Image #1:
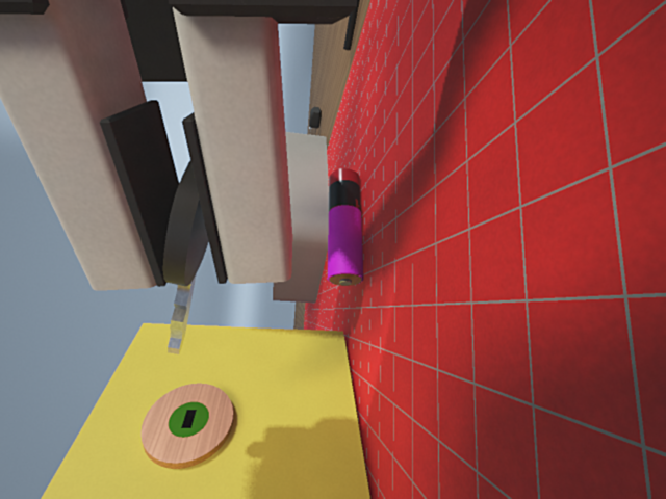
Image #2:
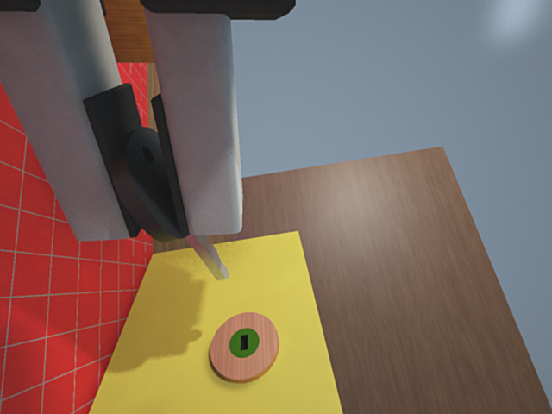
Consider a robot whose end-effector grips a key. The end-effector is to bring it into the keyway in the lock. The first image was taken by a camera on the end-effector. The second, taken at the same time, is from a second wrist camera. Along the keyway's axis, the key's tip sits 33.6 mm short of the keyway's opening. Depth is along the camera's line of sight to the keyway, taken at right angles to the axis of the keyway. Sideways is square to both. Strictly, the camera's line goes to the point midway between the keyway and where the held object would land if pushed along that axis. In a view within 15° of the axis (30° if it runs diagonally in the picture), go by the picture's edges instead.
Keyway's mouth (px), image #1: (189, 418)
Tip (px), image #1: (174, 351)
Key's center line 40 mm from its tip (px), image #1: (197, 211)
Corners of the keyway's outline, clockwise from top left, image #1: (186, 409), (196, 409), (191, 428), (181, 428)
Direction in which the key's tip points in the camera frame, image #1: [-0.32, 0.85, 0.41]
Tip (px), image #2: (225, 277)
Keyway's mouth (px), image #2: (244, 342)
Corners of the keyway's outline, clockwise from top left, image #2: (240, 335), (248, 334), (248, 349), (240, 350)
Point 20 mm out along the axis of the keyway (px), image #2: (233, 311)
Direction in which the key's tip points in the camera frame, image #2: [0.31, 0.74, 0.59]
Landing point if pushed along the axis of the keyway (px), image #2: (245, 334)
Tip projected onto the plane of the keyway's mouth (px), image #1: (185, 428)
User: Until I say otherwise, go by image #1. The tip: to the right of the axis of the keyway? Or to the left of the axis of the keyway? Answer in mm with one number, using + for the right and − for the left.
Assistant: -1.5
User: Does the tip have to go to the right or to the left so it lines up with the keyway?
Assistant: Right
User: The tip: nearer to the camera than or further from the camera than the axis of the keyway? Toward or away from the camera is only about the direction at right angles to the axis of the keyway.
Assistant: Nearer
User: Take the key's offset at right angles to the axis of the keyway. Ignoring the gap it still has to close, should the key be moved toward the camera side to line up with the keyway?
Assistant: No
